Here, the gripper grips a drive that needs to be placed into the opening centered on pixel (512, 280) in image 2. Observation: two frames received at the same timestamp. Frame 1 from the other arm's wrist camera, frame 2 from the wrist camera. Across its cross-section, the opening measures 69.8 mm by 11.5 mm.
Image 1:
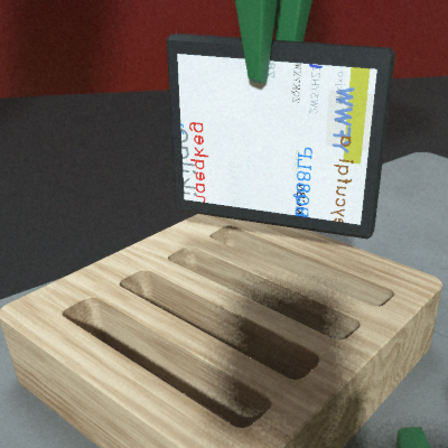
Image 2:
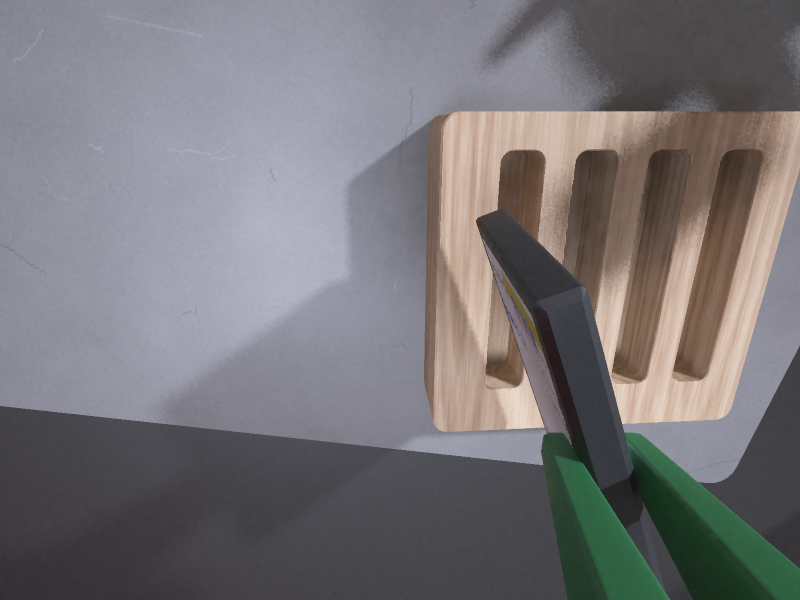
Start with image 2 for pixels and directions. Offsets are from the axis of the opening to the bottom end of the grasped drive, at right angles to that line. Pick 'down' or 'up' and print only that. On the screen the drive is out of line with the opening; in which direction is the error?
down

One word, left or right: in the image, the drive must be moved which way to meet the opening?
left

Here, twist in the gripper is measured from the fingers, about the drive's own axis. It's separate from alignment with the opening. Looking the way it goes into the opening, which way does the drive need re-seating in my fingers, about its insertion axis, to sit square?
Clockwise

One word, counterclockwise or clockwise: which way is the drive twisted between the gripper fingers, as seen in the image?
counterclockwise

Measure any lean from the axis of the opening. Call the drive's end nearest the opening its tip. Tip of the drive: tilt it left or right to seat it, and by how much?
Left by 4°

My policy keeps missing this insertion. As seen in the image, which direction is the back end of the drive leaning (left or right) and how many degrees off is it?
Left, 4 degrees

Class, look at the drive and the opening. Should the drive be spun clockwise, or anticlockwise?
clockwise

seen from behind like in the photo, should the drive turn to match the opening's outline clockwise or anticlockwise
clockwise

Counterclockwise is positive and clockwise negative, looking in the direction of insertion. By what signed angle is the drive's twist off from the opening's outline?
+21°

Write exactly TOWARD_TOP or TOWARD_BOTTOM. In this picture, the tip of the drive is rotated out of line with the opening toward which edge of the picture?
TOWARD_TOP

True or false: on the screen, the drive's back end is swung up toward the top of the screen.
False

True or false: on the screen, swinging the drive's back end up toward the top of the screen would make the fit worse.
False
